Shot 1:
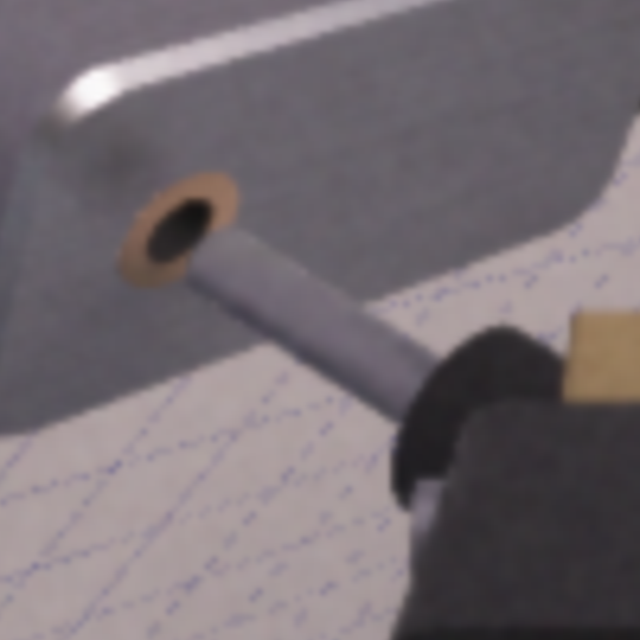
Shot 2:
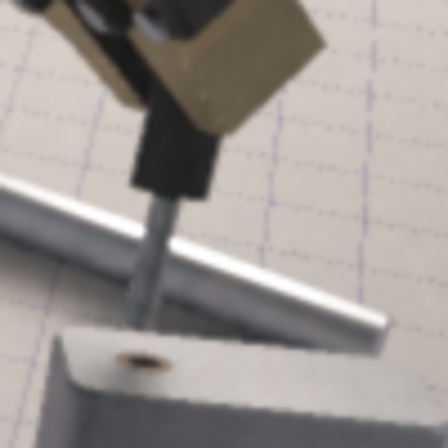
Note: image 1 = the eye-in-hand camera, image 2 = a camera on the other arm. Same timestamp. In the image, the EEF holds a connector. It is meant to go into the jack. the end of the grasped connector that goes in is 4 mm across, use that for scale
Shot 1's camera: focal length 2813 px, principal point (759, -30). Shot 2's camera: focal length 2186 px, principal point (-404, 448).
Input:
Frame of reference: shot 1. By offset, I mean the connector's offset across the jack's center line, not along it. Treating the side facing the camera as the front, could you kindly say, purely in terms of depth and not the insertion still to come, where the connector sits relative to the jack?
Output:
In front of it

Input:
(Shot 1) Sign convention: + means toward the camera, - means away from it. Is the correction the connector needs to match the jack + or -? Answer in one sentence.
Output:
The correction is -.

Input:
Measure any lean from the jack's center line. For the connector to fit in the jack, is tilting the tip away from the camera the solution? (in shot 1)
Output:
No

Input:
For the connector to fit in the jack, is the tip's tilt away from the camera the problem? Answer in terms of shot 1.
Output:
Yes

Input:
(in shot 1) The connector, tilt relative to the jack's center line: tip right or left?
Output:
Left

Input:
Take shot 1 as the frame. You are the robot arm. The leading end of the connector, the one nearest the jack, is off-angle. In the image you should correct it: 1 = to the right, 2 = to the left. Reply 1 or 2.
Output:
1

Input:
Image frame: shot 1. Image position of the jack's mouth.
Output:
(179, 230)

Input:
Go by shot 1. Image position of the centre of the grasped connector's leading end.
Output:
(207, 255)

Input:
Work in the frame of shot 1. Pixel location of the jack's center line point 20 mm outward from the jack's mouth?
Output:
(419, 472)

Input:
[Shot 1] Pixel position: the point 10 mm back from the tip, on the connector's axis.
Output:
(346, 344)

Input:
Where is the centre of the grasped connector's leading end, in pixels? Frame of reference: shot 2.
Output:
(135, 329)

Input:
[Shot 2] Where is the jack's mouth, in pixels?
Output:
(144, 362)

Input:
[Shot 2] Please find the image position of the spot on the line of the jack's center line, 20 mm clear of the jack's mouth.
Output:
(172, 216)

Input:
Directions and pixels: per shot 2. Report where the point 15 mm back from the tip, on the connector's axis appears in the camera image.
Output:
(162, 216)

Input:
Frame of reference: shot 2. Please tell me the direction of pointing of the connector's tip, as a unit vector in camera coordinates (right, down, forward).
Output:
[-0.17, 0.96, 0.24]

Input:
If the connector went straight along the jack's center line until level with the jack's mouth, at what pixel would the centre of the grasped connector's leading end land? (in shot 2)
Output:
(130, 356)

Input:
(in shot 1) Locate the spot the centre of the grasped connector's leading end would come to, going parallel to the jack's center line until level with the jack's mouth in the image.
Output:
(163, 211)

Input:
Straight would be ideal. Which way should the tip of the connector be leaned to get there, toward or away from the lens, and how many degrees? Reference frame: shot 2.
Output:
Away from the lens, 11°
